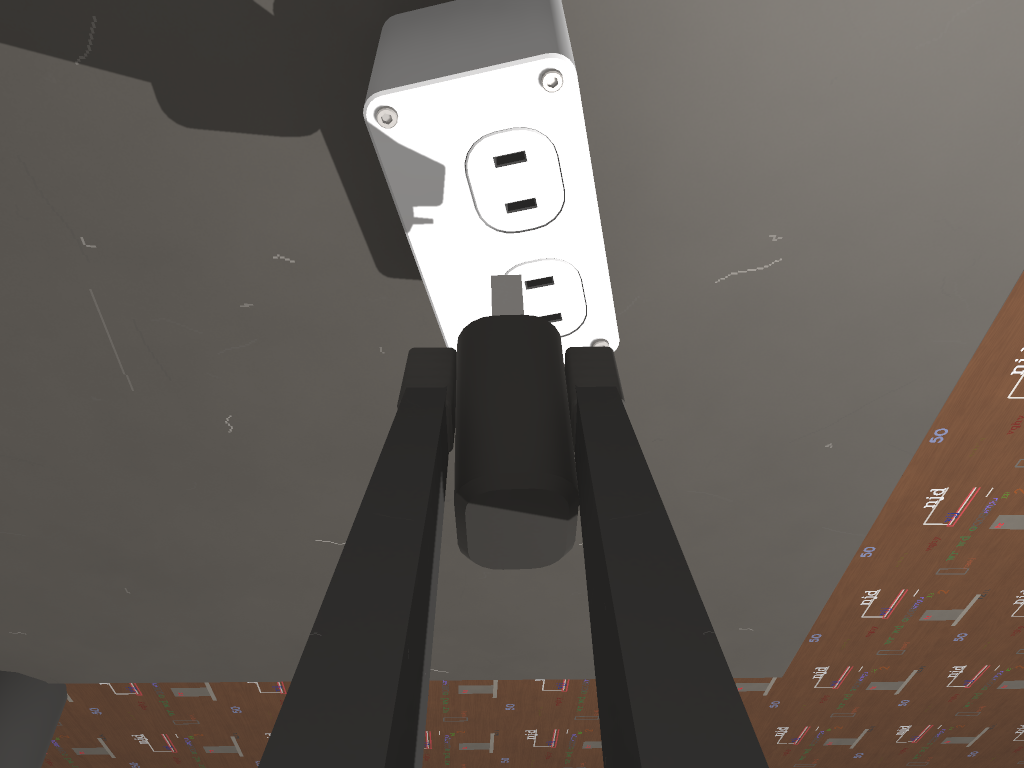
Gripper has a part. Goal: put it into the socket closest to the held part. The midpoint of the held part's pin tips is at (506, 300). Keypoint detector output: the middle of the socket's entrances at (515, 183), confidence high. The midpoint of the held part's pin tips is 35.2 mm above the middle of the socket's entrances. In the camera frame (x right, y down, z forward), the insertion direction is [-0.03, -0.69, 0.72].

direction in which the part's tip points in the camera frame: [-0.04, -0.72, 0.69]
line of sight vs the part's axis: 40.1°
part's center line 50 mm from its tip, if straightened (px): (513, 483)
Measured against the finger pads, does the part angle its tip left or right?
left
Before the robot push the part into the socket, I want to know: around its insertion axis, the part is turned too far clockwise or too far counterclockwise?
Too far clockwise
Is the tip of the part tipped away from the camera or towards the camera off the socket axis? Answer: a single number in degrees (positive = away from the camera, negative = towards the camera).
-2.2
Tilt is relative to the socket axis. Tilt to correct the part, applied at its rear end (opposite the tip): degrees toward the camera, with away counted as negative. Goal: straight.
2.2°
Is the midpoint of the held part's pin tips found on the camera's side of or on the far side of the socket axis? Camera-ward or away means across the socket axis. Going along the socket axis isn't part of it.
far side
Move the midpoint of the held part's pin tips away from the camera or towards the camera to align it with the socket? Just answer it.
towards
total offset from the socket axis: 8.4 mm
